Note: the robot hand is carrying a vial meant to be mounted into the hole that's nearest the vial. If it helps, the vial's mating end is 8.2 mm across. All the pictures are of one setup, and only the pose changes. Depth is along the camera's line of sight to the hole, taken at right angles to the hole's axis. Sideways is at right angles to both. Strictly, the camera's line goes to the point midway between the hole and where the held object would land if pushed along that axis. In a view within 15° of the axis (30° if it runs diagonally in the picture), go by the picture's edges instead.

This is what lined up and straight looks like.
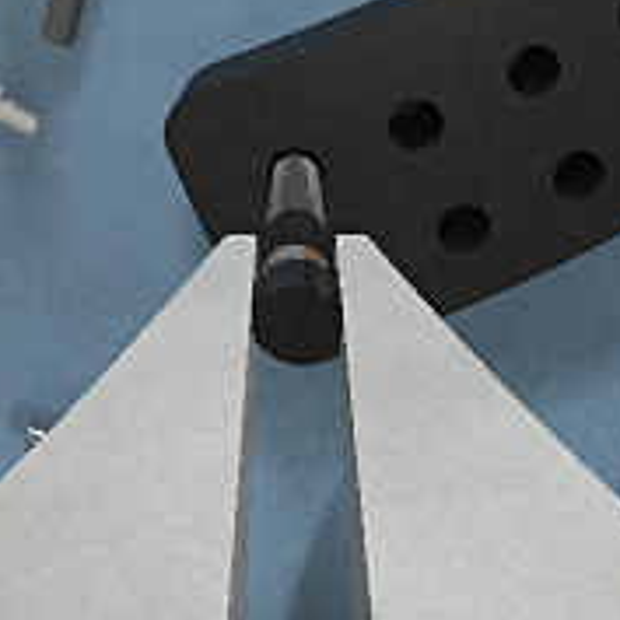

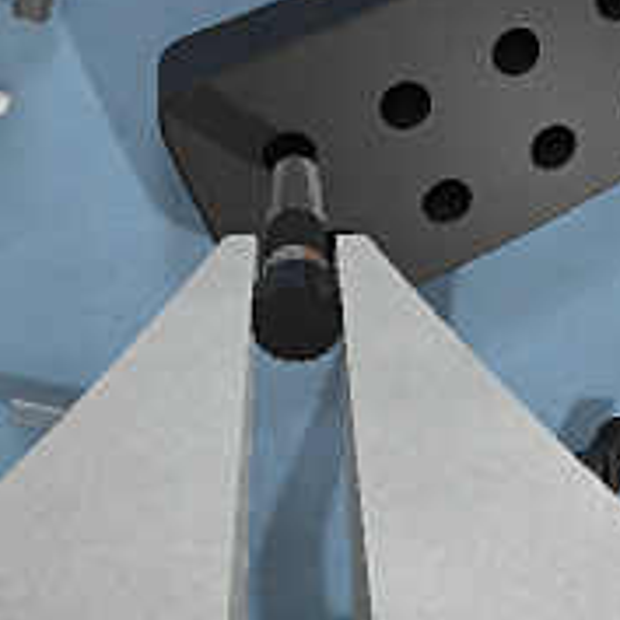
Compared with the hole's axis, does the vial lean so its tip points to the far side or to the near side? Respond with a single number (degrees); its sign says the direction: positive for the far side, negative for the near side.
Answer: 9
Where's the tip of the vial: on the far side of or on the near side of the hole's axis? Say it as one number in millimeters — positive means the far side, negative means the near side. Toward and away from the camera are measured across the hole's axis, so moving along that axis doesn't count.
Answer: 1.3

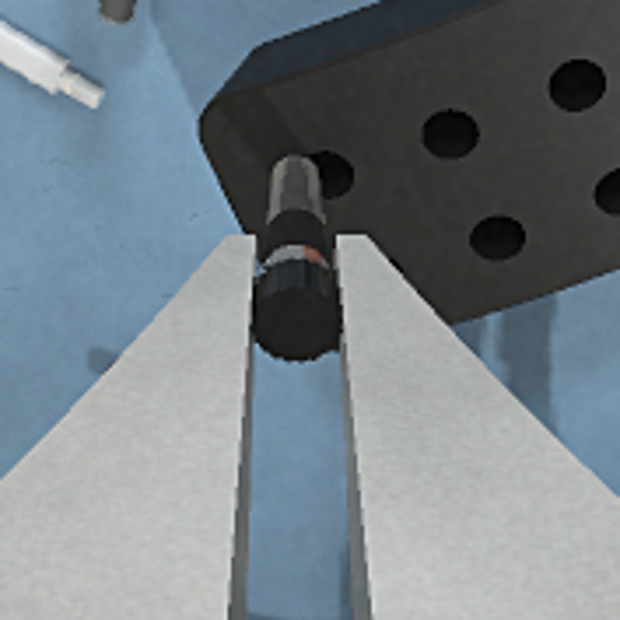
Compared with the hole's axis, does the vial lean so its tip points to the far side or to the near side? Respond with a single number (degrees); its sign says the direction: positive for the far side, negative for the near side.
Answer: 13
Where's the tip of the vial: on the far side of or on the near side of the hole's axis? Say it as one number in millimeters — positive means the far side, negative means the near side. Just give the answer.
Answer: 1.9
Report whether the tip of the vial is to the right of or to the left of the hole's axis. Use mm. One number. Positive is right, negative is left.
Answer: -4.9

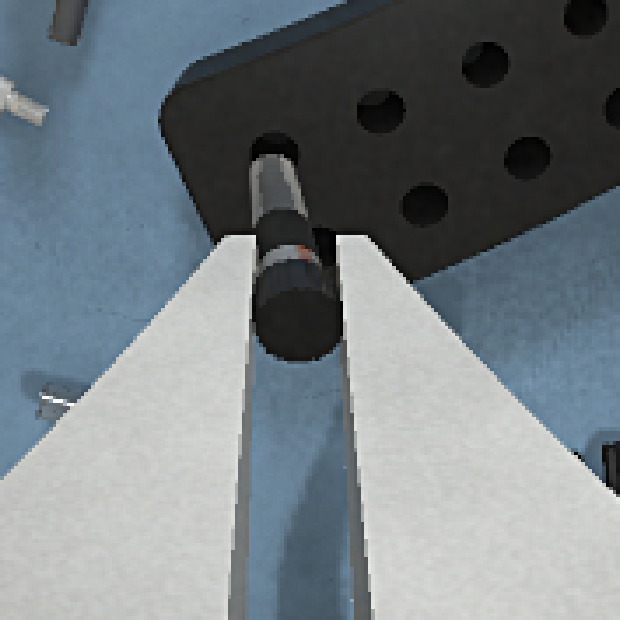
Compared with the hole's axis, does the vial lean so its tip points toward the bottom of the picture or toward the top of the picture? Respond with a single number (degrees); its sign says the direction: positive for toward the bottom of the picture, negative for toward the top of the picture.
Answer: 0
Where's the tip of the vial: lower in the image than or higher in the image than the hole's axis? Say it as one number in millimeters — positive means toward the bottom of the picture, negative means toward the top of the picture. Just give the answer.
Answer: -2.9
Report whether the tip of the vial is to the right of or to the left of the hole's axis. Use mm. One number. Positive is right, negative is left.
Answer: 0.0

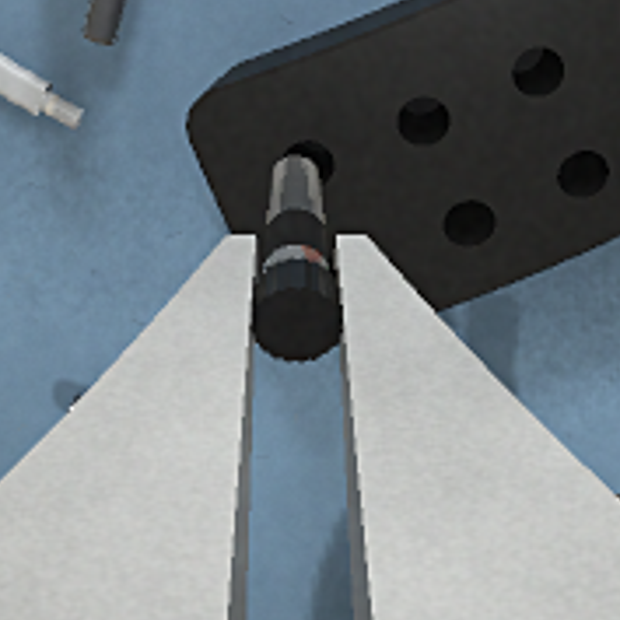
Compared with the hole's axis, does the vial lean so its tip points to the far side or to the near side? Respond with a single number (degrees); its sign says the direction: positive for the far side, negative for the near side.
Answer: 2
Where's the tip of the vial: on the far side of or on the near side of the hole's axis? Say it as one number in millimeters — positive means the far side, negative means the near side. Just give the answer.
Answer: -0.8
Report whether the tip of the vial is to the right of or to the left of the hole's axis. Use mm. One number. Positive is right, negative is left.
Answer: -1.4

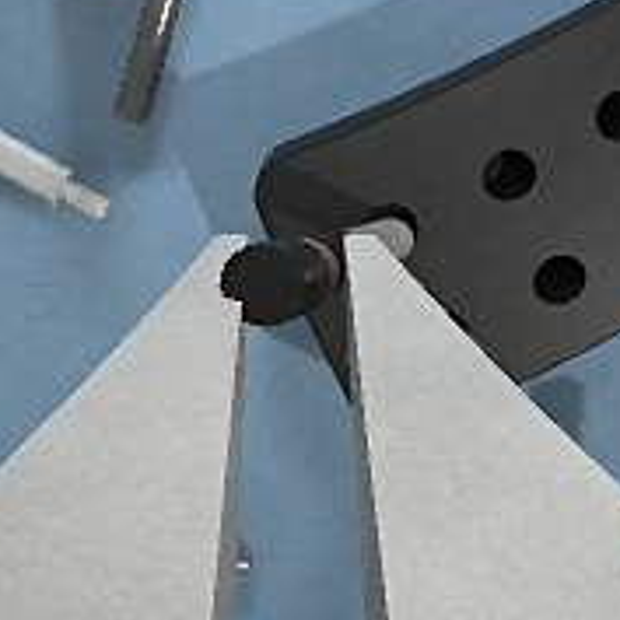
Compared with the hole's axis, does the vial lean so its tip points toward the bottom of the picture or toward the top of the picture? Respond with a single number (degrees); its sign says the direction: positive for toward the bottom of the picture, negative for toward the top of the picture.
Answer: 5
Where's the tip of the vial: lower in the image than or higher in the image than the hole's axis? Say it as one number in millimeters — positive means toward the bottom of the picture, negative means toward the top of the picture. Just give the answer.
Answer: 1.7

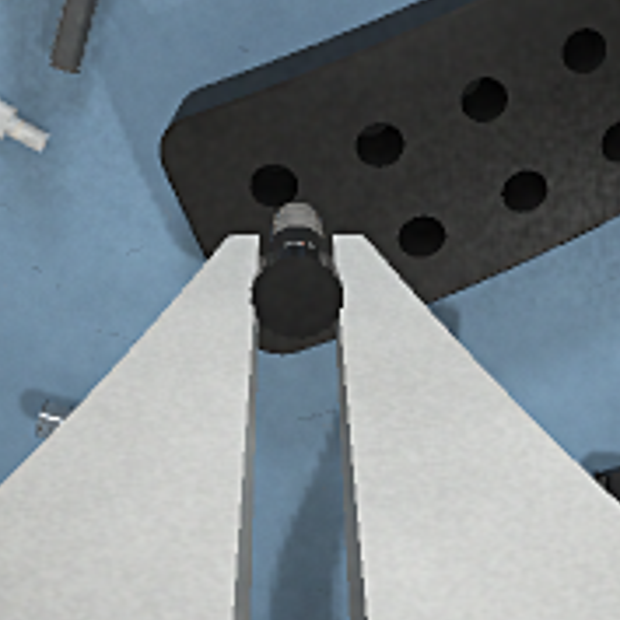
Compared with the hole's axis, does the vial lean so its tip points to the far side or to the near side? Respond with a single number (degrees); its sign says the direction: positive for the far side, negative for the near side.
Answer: 11
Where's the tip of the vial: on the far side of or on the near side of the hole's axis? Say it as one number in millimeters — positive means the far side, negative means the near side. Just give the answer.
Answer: -1.4
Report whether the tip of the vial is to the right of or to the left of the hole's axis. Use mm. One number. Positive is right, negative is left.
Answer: 4.5

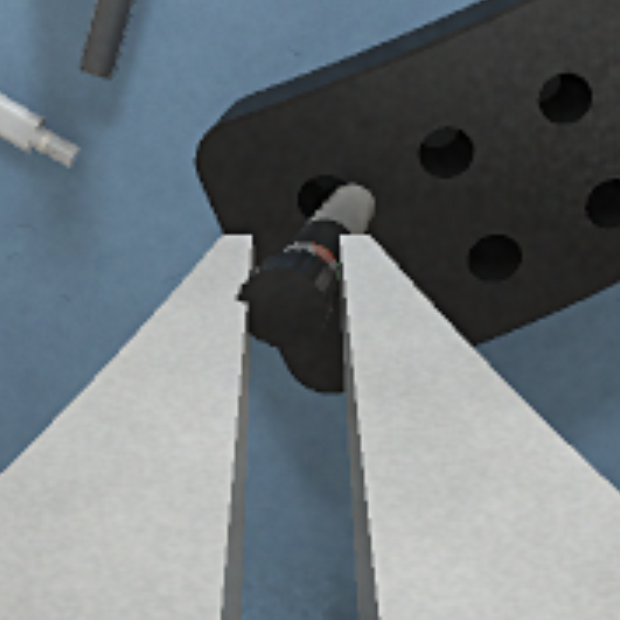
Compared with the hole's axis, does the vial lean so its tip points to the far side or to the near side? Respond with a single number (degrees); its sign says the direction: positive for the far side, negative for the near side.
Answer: 3
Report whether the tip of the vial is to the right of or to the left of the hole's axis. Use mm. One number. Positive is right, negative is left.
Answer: 4.8
